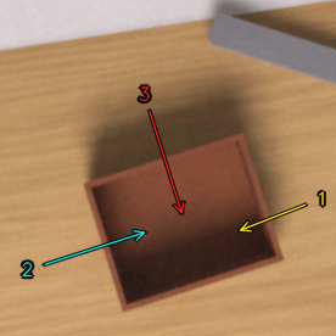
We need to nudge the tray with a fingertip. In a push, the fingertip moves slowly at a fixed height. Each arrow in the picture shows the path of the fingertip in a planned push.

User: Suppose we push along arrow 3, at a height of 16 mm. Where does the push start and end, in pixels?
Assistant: From [149, 110] to [181, 212]

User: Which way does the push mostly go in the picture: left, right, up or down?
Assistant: down

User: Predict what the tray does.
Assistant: It slides along with almost no turn.
